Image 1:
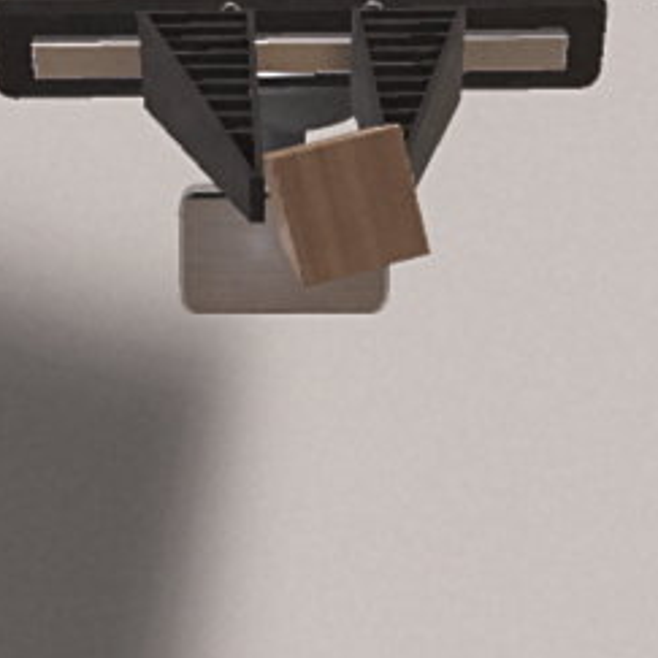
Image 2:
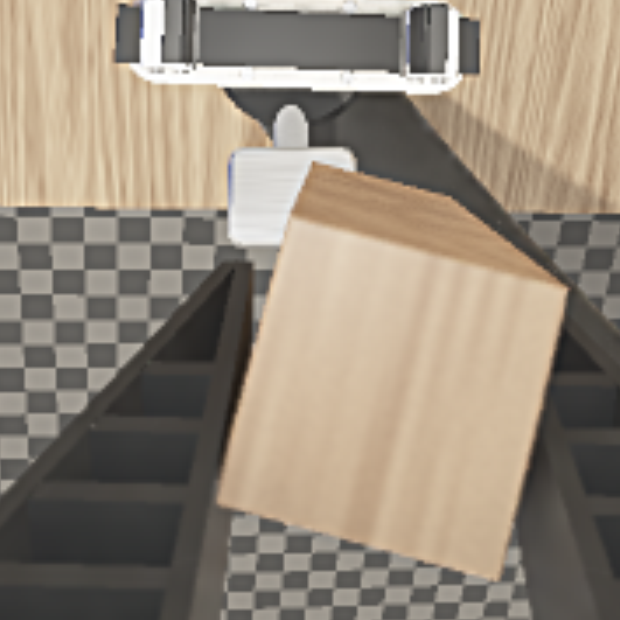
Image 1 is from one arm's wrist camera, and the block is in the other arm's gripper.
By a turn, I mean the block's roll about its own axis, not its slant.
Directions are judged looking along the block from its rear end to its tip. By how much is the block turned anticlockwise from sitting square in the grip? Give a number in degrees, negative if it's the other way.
-13

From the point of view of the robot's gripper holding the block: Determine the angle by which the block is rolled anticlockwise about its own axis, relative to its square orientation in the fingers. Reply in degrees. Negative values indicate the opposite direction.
-13

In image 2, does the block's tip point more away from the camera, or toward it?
Away
